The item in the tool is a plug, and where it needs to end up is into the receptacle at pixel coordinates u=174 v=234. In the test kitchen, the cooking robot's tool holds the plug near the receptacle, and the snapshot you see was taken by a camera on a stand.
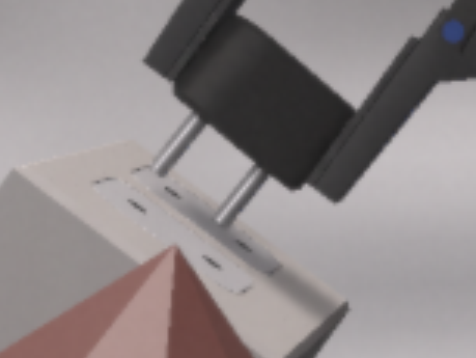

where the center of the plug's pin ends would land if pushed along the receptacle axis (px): (182, 204)
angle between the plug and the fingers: 6.8°
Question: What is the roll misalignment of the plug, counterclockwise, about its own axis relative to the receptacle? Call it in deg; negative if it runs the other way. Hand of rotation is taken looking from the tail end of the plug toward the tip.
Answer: 28.8
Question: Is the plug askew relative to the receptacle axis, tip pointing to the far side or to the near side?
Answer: near side
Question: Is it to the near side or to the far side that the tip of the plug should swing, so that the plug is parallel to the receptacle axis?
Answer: far side
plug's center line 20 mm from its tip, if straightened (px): (241, 122)
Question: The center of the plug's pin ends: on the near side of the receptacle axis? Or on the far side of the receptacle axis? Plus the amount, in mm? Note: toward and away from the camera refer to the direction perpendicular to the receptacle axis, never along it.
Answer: Hard to tell from this view: probably between 31.0 mm to the far side and 45.0 mm to the far side. A closer look or another angle would help.
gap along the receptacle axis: 1.5 mm
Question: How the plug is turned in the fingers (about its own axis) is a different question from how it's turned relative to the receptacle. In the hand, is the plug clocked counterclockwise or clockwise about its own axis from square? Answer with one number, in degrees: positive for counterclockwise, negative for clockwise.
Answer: 27.9
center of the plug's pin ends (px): (186, 199)
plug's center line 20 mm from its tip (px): (246, 125)
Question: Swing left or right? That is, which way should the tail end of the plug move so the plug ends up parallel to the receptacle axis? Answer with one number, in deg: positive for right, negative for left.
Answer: -3.3
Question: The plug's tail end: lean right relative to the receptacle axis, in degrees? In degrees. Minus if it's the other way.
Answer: 3.3
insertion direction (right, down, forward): [-0.58, 0.81, -0.04]
